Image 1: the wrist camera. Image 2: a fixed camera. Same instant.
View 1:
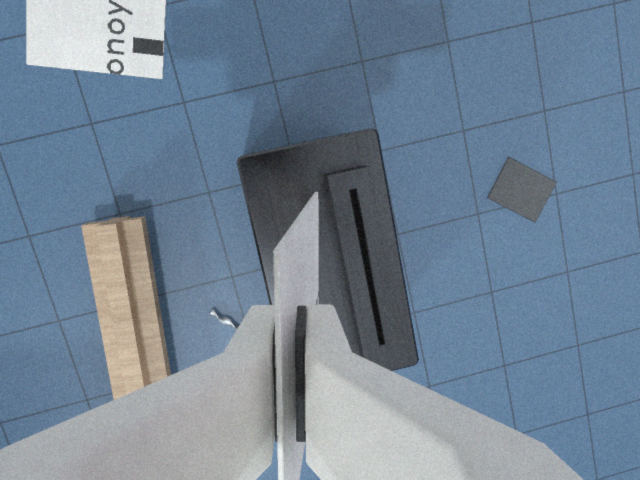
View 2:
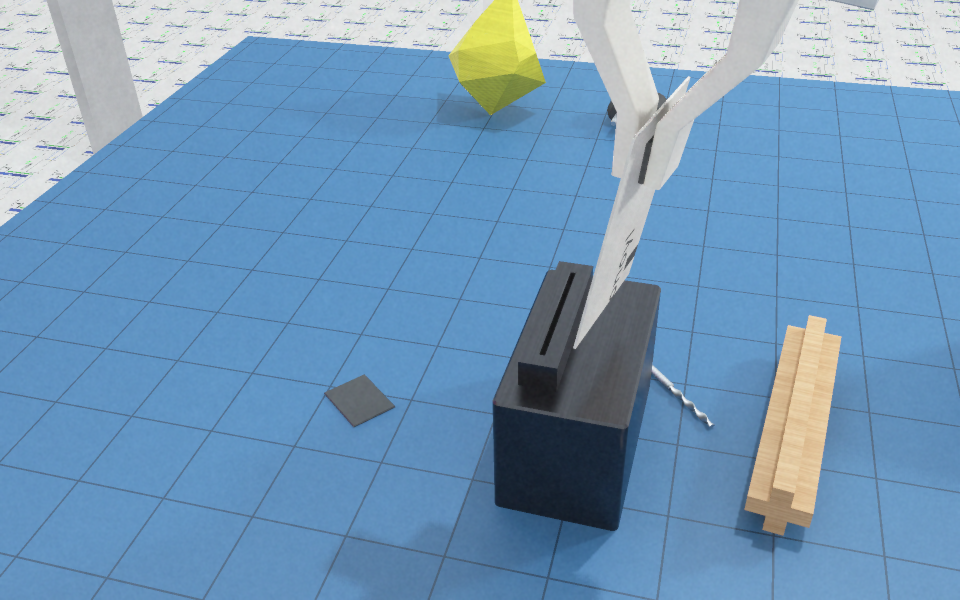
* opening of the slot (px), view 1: (368, 270)
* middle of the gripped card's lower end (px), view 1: (317, 276)
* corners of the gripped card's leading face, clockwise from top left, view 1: (315, 196), (318, 196), (318, 351), (316, 351)
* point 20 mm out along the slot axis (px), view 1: (382, 285)
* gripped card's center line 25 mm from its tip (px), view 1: (310, 300)
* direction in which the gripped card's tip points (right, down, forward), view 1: [0.06, -0.19, 0.98]
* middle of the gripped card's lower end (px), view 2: (602, 309)
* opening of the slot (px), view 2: (558, 310)
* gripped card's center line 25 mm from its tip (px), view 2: (618, 257)
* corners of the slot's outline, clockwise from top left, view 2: (570, 272), (575, 272), (544, 354), (539, 353)
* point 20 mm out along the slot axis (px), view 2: (559, 268)
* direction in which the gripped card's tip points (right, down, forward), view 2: [-0.14, 0.76, 0.64]
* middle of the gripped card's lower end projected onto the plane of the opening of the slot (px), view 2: (601, 323)
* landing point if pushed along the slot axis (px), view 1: (315, 271)
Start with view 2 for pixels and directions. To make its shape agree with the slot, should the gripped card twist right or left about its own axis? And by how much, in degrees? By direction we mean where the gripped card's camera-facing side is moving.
11° right
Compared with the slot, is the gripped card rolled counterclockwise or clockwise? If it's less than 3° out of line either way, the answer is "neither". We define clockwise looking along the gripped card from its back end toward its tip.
clockwise
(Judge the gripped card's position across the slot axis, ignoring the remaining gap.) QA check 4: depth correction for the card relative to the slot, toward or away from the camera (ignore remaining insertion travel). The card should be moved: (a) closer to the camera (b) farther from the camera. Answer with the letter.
b
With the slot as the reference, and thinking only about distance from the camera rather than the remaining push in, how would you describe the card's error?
Closer to the camera than the target
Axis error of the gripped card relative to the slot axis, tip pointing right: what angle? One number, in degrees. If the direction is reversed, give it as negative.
-10
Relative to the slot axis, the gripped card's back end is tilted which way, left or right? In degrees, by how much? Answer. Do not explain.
10° right
